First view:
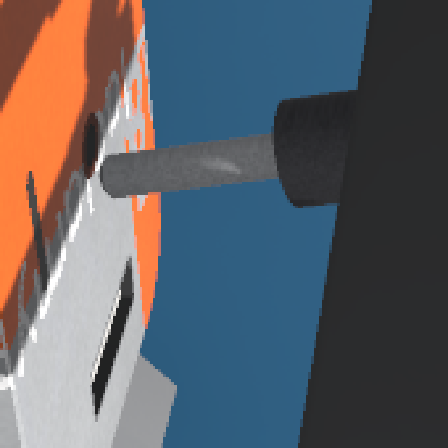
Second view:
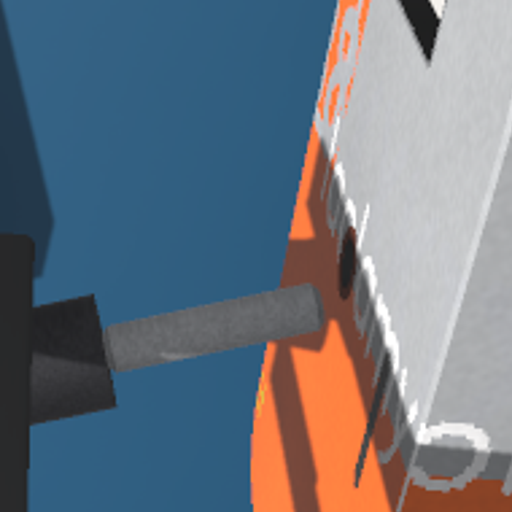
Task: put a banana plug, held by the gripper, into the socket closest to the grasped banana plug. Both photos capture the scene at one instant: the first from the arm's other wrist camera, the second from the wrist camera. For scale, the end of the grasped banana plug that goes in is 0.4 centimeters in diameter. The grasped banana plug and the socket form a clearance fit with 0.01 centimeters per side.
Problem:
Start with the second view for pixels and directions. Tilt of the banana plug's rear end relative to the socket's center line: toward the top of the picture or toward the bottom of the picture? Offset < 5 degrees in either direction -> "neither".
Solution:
down
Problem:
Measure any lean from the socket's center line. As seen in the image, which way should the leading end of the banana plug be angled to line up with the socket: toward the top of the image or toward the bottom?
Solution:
bottom
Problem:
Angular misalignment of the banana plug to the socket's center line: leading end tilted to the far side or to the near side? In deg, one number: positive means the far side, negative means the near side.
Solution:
-5
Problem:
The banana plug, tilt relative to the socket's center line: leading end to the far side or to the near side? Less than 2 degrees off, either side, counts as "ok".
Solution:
near side
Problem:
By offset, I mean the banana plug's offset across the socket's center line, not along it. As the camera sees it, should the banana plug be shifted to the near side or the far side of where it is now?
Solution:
the far side
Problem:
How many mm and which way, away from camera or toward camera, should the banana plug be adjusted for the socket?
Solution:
4.5 mm away from the camera.
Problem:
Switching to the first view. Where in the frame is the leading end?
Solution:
(106, 177)
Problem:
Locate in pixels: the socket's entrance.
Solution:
(90, 145)
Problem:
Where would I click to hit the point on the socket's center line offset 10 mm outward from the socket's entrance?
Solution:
(196, 153)
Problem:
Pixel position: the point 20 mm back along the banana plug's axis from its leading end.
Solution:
(314, 150)
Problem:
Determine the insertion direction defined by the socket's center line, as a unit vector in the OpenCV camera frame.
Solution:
[-1.00, -0.07, 0.00]
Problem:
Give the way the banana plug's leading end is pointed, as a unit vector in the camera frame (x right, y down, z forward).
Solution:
[-0.97, 0.11, 0.23]
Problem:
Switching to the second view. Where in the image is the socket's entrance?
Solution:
(347, 263)
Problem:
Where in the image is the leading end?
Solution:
(321, 305)
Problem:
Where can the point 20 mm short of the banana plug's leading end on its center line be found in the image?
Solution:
(81, 355)
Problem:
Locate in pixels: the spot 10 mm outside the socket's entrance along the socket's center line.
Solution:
(229, 255)
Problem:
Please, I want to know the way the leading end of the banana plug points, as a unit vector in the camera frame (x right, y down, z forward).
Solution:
[0.97, -0.20, -0.12]
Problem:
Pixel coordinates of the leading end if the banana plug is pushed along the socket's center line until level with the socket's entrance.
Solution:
(355, 307)
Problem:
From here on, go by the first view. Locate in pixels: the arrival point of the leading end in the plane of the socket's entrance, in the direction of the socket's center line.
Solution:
(75, 175)
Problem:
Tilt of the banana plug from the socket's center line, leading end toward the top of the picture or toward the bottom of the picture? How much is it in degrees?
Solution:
down, 11 degrees
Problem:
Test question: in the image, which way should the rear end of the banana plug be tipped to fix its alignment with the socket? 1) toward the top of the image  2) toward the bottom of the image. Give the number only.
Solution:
2
